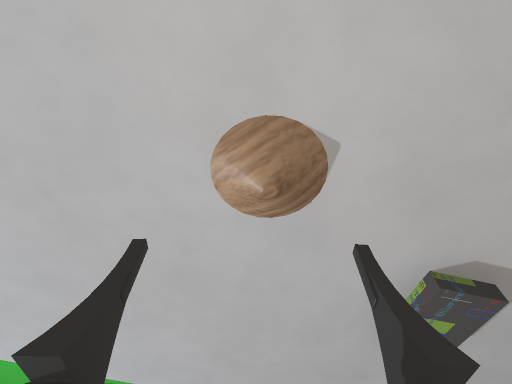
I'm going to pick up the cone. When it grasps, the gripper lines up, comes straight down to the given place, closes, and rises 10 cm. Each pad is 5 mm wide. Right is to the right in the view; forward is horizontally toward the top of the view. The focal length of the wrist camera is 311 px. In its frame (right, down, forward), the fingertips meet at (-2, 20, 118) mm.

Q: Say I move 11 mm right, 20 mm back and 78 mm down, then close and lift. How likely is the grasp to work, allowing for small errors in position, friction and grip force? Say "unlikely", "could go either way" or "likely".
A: unlikely
